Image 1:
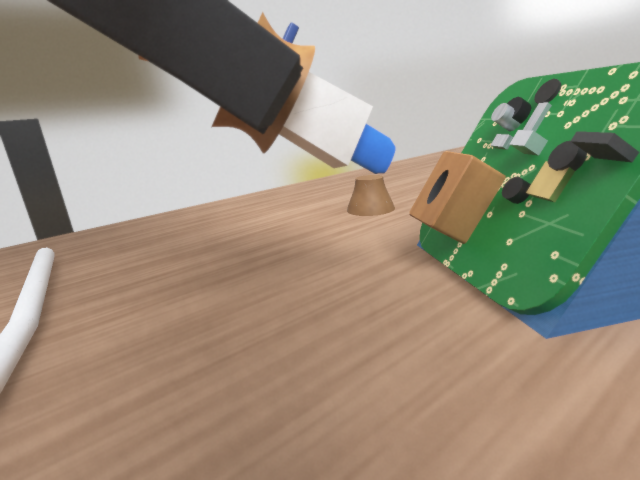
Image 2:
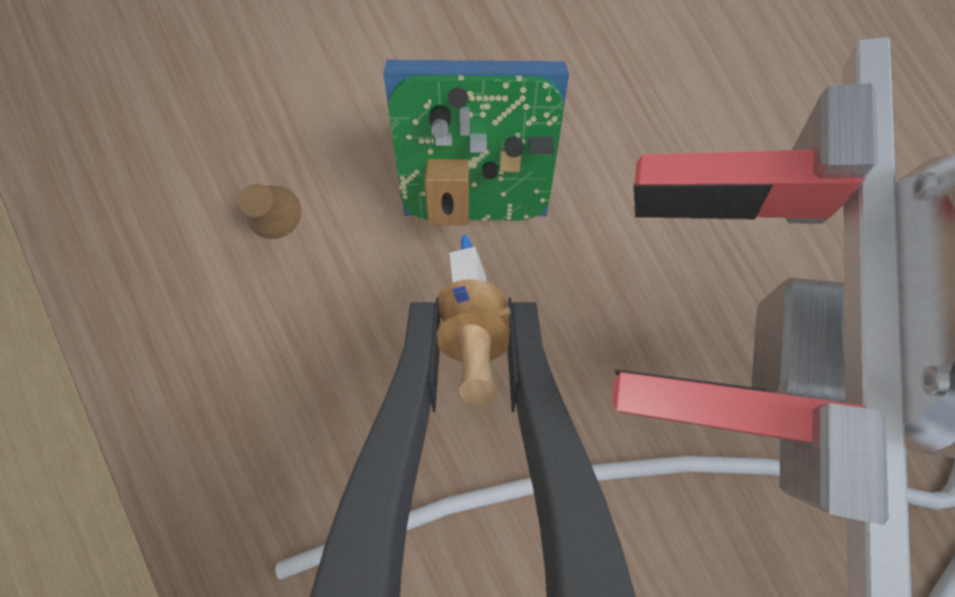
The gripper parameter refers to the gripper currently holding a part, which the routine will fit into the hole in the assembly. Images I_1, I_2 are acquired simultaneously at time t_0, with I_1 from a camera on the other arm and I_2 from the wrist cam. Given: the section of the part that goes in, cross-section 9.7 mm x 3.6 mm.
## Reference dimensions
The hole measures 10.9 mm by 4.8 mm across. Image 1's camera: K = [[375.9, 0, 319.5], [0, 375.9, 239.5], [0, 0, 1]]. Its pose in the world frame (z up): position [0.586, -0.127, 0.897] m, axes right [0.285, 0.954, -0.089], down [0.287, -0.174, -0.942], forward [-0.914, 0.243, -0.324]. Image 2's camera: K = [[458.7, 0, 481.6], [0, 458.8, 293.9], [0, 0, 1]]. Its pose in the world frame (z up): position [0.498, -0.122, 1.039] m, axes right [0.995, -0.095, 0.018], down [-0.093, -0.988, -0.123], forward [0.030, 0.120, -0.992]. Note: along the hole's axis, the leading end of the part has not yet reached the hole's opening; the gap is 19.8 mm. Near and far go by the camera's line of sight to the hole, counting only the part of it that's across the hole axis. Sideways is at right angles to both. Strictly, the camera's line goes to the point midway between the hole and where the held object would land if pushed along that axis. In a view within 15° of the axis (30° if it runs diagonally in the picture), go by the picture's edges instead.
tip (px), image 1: (389, 160)
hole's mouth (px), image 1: (437, 187)
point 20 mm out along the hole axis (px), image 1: (380, 154)
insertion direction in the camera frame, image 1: [0.87, 0.39, 0.31]
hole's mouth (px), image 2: (447, 203)
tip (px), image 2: (466, 242)
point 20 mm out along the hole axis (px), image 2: (445, 240)
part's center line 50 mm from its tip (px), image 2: (476, 366)
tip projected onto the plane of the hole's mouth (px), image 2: (467, 205)
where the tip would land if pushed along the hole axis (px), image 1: (449, 194)
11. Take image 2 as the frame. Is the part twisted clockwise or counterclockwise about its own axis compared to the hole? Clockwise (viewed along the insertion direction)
counterclockwise
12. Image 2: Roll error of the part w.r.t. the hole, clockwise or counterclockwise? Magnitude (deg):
counterclockwise, 15°
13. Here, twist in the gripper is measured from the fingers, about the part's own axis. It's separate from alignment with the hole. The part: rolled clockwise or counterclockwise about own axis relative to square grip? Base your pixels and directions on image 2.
counterclockwise
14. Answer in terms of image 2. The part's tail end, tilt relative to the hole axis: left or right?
right
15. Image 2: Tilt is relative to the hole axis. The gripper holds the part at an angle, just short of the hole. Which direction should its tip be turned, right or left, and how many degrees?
Right, 4 degrees
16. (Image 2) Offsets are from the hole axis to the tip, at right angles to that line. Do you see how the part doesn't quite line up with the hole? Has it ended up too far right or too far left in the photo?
It's ended up too far right.
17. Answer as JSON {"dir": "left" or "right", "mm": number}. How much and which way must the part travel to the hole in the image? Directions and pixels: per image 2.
{"dir": "left", "mm": 7.4}
